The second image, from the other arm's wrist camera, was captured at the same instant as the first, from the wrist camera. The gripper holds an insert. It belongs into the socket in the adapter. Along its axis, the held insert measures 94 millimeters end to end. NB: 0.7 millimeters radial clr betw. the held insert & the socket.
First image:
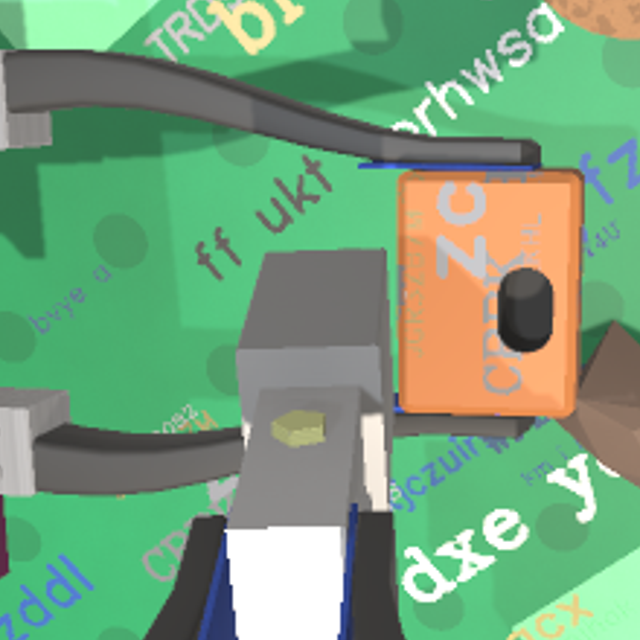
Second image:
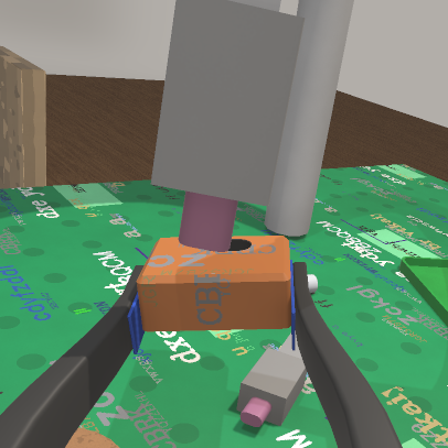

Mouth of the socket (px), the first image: [525, 310]
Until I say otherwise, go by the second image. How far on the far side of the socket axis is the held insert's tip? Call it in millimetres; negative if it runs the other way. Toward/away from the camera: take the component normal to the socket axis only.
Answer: -30
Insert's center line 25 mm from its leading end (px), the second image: [220, 143]
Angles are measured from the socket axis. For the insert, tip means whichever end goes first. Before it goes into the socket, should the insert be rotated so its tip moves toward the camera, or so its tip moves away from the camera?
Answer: It should be rotated so its tip moves away from the camera.
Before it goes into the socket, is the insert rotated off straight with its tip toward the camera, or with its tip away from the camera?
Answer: It's rotated with its tip toward the camera.
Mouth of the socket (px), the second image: [227, 245]
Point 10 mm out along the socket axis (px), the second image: [225, 213]
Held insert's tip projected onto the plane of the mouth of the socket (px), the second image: [207, 290]
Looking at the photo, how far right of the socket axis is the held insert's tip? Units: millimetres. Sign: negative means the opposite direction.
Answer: -6
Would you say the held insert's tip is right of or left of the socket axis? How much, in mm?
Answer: 6 mm left
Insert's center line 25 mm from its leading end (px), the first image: [326, 357]
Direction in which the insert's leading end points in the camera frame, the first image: [0.00, -0.48, 0.87]
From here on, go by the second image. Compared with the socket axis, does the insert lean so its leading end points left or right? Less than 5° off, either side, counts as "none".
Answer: Left
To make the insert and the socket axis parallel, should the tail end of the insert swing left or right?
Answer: Left
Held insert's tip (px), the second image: [203, 245]
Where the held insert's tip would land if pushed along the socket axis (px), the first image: [350, 291]
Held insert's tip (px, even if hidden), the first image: [335, 300]
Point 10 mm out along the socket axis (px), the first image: [520, 319]
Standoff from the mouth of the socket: 12 mm
